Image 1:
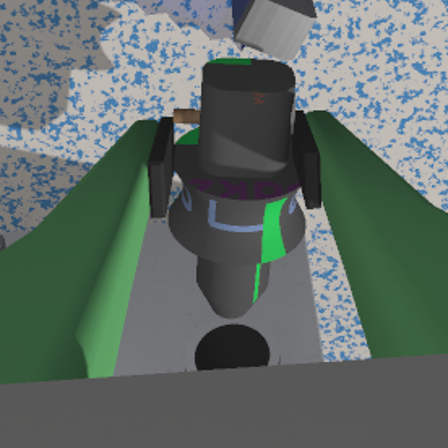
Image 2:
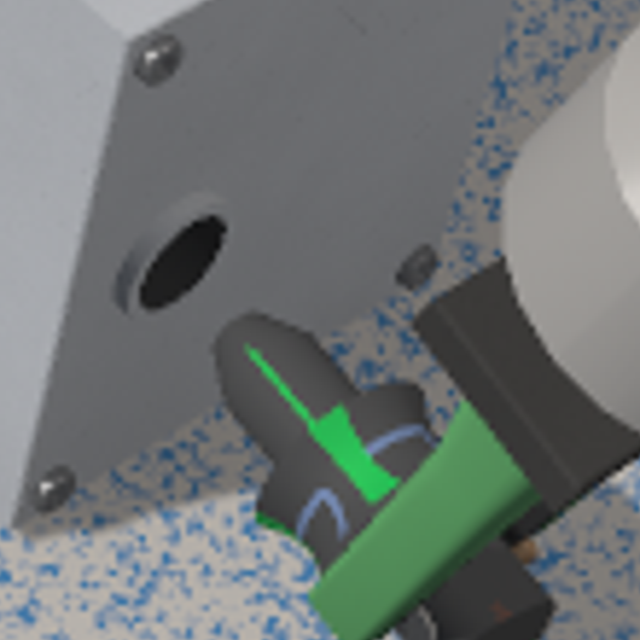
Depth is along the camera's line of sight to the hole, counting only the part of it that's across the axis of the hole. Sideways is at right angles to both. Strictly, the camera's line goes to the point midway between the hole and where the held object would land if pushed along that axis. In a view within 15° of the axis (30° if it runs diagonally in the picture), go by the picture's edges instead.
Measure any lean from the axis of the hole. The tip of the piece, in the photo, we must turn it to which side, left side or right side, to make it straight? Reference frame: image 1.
right
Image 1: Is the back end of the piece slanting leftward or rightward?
It slants rightward.
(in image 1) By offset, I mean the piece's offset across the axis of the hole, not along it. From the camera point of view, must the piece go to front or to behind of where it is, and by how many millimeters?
To front, 3 mm
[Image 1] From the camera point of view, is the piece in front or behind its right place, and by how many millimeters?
Behind, 3 mm
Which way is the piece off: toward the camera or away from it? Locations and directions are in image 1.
Away from the camera, 3 mm.
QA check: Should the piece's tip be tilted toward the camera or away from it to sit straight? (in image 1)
The tip should be tilted 5° away from the camera.
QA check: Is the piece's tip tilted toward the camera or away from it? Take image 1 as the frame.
The tip is tilted 5° toward the camera.
